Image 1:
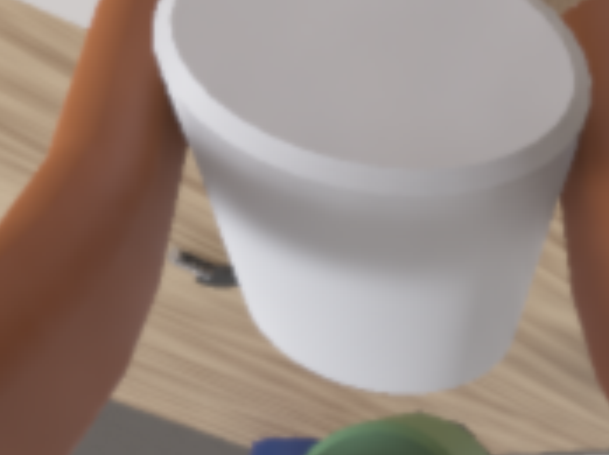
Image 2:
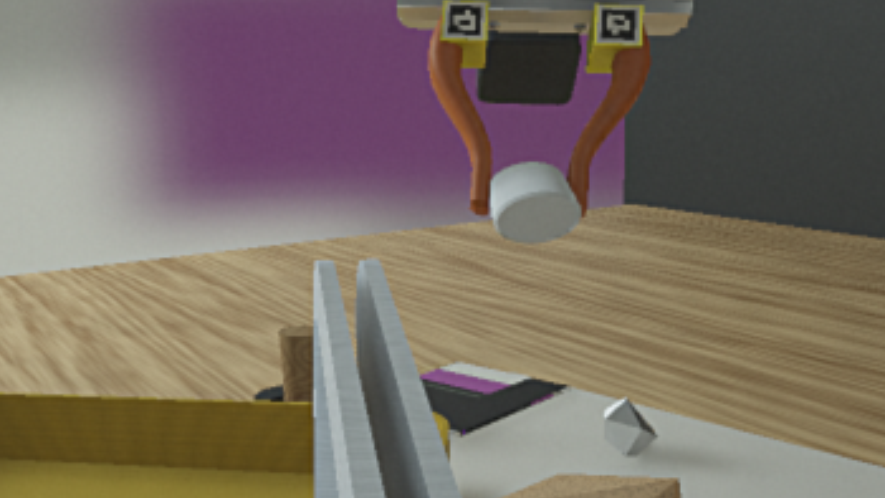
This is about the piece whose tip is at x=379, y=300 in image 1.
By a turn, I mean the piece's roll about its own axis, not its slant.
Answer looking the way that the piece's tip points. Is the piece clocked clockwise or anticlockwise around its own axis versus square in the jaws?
clockwise

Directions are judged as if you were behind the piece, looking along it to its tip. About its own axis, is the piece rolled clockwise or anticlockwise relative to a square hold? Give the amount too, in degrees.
clockwise, 12°

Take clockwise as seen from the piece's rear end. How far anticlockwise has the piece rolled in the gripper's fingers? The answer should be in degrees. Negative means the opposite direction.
-12
